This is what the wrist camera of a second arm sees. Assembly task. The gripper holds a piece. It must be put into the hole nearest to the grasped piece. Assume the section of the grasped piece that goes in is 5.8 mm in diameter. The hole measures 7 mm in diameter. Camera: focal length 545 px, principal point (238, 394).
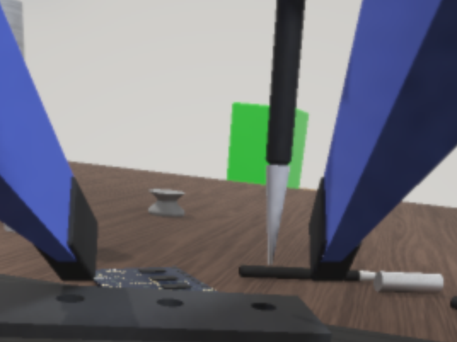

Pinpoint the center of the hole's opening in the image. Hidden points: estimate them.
(263, 306)
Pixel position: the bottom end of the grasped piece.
(270, 264)
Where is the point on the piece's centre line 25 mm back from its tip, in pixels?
(278, 156)
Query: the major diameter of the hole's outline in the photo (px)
27
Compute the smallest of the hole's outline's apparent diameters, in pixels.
8
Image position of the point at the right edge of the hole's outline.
(276, 308)
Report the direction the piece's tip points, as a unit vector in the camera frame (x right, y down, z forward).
[-0.06, 0.92, 0.40]
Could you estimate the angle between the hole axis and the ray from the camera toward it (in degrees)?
74
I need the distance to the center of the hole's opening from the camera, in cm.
14.5 cm
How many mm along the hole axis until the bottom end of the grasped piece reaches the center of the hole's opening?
11.2 mm
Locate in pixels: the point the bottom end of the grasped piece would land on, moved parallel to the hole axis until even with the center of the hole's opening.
(265, 306)
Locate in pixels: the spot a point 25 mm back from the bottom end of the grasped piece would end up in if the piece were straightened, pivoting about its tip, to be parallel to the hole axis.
(282, 157)
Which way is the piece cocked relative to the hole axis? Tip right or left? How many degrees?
2° right
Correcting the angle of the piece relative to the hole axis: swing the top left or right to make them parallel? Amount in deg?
2° right
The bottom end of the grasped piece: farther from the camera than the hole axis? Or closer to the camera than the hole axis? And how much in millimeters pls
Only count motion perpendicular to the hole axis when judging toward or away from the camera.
0.1 mm closer
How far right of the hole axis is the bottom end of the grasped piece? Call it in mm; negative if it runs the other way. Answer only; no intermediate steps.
+0.5
